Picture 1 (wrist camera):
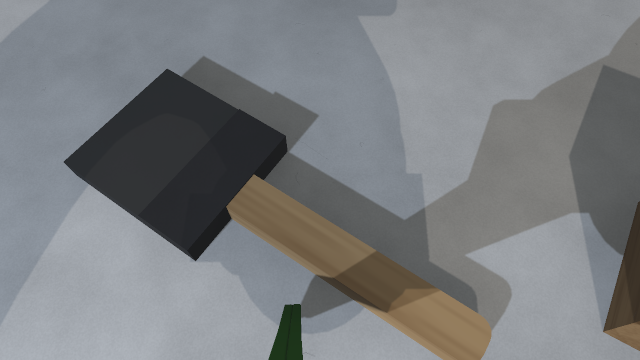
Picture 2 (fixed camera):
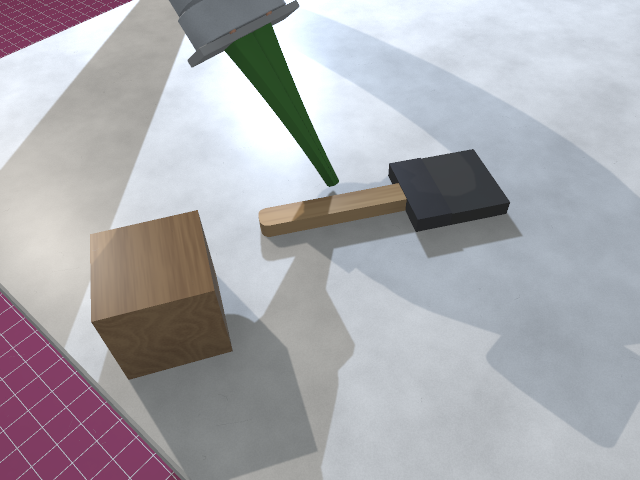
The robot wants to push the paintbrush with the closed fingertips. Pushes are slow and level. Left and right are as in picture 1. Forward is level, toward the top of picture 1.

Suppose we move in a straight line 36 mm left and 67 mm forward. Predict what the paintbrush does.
It slides along with almost no turn.

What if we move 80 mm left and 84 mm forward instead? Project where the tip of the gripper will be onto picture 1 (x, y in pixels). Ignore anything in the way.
[125, 128]

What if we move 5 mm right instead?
[306, 314]
